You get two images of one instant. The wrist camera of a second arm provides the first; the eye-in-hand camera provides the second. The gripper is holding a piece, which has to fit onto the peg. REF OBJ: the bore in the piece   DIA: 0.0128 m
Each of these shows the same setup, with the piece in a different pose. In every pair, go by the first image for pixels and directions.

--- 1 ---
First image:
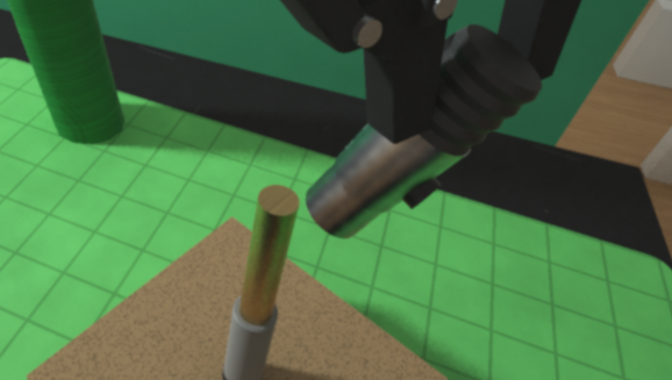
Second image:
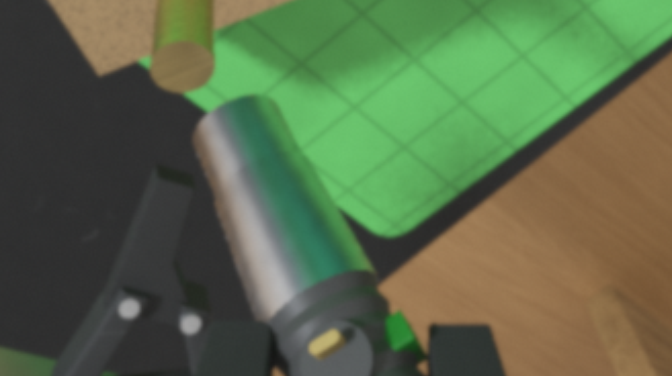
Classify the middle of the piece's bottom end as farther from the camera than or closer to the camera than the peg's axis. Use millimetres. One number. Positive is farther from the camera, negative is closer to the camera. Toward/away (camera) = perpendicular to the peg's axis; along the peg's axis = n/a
-2.4

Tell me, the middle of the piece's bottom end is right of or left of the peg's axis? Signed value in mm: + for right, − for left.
14.7

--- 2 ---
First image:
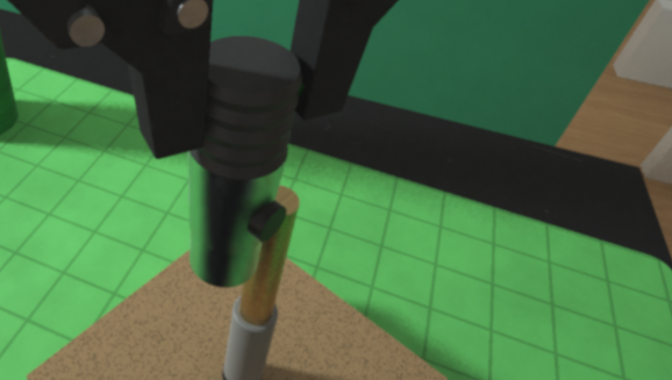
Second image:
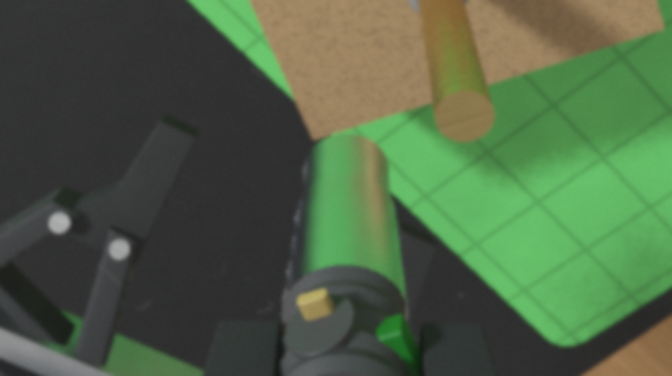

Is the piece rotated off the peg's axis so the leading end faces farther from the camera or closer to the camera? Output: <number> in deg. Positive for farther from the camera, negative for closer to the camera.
0

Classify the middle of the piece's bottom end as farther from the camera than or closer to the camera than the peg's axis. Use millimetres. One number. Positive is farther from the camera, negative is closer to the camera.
-23.8

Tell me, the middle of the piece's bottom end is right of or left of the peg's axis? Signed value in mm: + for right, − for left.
-11.7

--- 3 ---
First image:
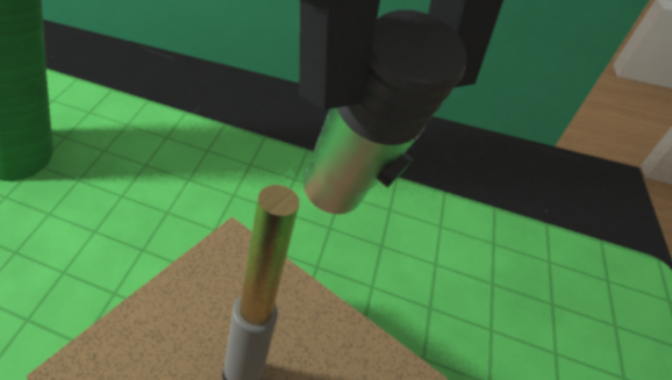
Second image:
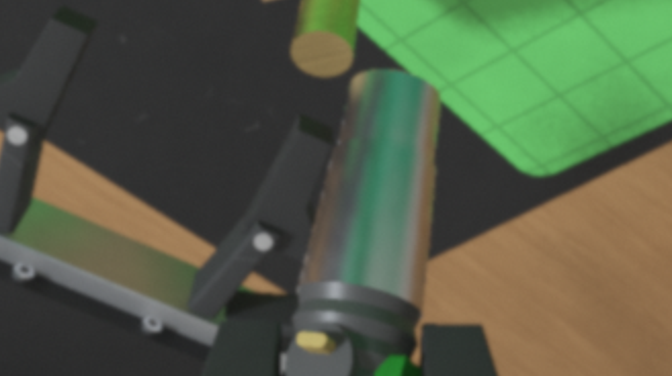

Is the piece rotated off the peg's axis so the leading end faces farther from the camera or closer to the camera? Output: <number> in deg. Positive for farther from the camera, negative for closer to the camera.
15

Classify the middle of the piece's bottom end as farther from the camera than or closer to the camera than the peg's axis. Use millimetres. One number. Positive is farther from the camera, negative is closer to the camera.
6.3

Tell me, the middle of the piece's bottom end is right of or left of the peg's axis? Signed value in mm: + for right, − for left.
13.7

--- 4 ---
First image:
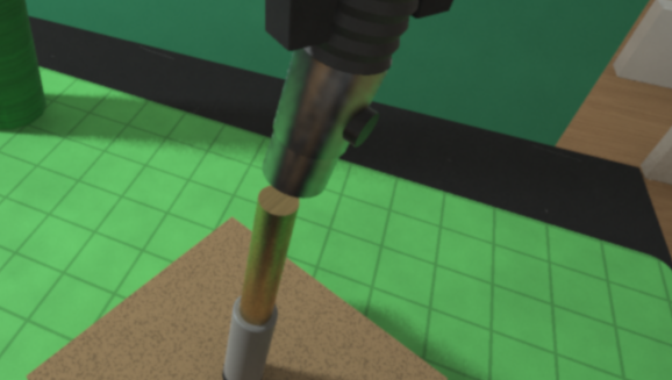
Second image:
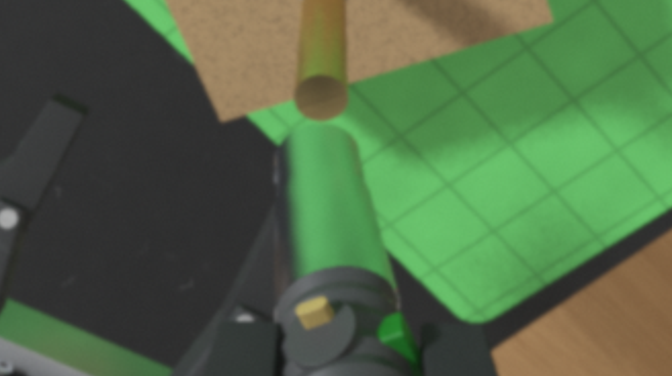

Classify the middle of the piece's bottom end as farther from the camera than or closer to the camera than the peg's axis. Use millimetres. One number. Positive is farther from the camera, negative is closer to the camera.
-3.8

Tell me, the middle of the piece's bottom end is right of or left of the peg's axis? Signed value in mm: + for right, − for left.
2.6

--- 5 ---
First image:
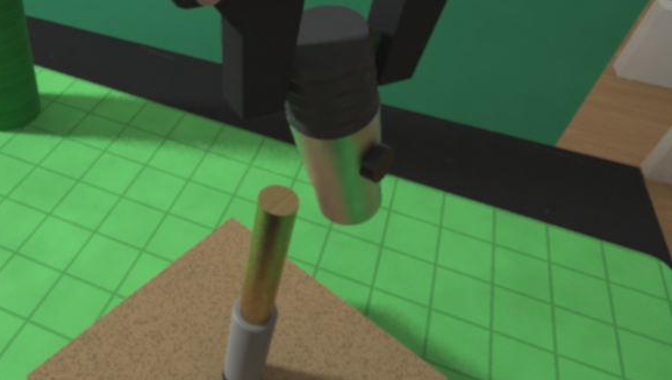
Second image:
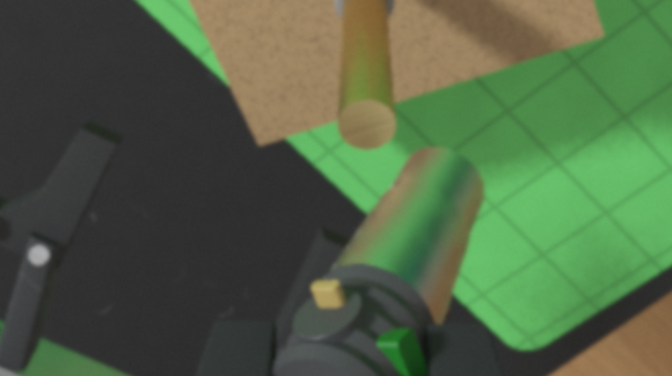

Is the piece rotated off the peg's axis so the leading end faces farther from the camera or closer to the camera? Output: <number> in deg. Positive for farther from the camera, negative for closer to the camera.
15

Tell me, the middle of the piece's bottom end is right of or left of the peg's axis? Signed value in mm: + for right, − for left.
18.4
